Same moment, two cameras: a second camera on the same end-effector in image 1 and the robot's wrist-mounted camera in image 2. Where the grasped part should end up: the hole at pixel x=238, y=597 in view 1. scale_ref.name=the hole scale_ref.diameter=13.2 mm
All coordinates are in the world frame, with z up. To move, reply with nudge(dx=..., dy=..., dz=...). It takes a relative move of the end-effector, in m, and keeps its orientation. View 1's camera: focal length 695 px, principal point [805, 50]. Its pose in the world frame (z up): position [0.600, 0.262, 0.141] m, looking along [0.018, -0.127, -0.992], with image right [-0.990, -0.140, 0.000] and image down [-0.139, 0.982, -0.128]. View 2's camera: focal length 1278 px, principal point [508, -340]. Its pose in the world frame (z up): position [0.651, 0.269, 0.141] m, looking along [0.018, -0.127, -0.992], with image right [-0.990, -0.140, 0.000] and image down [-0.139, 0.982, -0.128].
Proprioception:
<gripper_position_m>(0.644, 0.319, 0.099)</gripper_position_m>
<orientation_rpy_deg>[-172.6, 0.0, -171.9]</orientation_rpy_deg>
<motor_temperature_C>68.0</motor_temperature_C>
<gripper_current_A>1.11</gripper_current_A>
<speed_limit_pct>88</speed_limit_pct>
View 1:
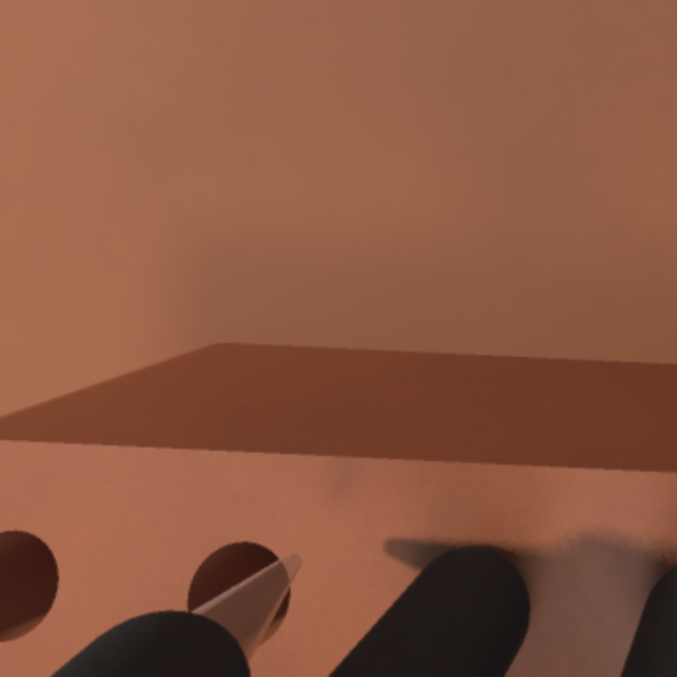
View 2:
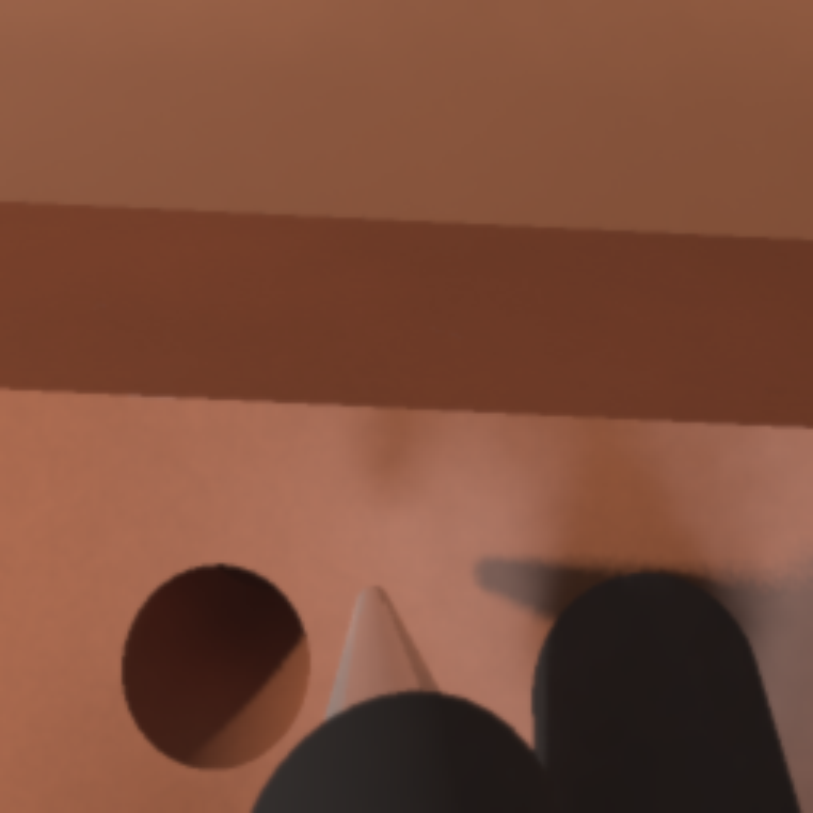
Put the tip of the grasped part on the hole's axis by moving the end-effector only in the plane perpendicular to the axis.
nudge(dx=0.010, dy=0.010, dz=0.000)
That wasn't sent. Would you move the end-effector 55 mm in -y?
nudge(dx=0.000, dy=-0.055, dz=0.000)
